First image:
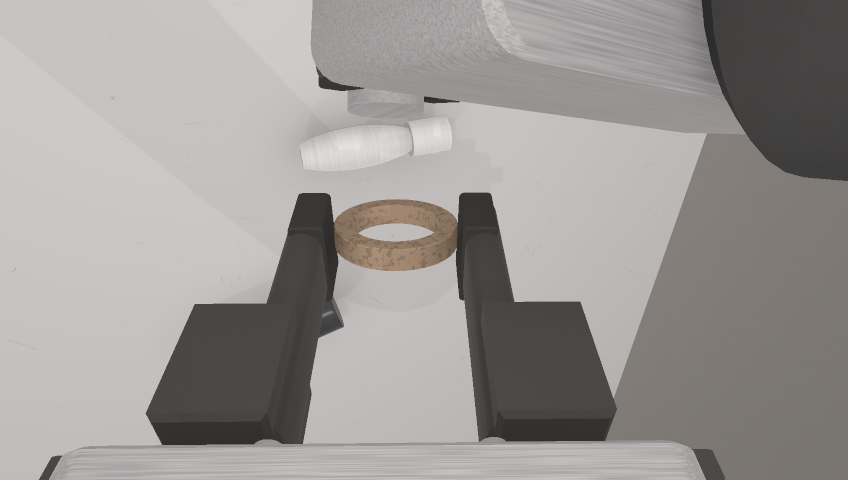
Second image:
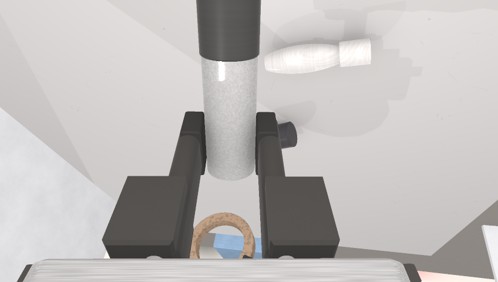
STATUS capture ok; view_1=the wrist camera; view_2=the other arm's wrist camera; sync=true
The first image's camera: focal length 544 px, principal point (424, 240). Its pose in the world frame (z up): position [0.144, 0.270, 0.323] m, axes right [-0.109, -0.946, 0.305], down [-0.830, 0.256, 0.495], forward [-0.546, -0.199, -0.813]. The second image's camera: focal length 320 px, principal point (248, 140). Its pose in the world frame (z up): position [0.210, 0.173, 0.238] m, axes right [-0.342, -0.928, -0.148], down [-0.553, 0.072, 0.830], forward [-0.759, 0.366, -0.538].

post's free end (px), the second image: (231, 166)
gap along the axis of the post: 33.5 mm

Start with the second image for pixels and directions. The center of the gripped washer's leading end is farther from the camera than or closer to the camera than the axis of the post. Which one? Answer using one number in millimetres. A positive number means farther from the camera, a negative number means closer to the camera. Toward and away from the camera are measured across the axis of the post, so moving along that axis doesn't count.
-16.8

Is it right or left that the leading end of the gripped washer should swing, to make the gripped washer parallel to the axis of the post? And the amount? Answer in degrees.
13° right

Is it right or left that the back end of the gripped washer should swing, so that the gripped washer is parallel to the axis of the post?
left
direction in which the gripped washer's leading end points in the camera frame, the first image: [0.01, -0.90, -0.44]
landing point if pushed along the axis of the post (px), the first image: (396, 97)
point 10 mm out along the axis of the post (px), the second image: (231, 183)

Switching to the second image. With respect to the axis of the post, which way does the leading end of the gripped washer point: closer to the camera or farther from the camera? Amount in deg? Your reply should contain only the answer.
21° closer
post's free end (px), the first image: (385, 111)
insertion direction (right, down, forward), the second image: [0.01, -0.88, -0.48]
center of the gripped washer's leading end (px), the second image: (219, 243)
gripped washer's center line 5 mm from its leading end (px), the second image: (222, 247)
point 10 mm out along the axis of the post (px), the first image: (385, 144)

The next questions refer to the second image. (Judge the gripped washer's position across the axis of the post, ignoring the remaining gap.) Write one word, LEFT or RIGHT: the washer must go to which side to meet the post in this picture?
RIGHT

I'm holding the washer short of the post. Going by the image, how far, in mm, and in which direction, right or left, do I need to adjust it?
6.6 mm, right
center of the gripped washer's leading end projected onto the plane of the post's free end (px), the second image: (217, 188)
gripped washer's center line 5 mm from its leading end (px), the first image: (396, 238)
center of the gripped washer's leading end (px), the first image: (396, 221)
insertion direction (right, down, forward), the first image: [0.00, -1.00, -0.03]
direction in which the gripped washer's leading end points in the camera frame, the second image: [-0.18, -0.63, -0.76]

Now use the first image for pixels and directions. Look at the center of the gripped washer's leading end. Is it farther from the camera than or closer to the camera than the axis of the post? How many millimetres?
17.8 mm closer

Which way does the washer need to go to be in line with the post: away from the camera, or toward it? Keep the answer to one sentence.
It needs to go away from the camera.
